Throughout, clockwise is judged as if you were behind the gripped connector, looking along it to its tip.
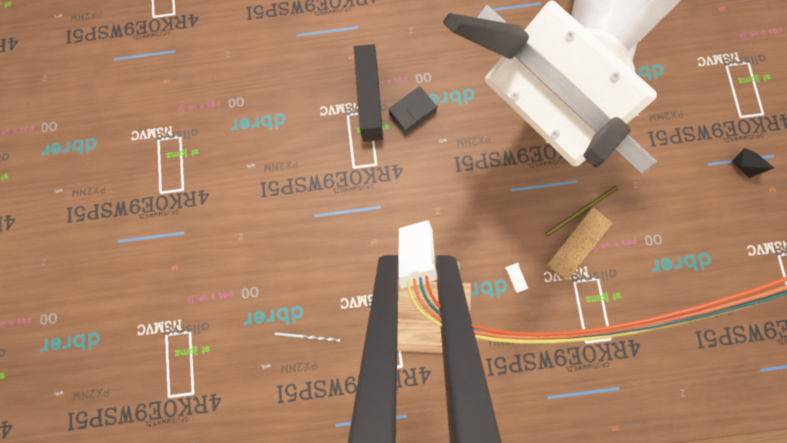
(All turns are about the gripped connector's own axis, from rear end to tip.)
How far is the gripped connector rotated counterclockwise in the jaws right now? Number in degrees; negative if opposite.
20
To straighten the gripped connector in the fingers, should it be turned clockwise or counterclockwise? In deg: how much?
Clockwise, 20°
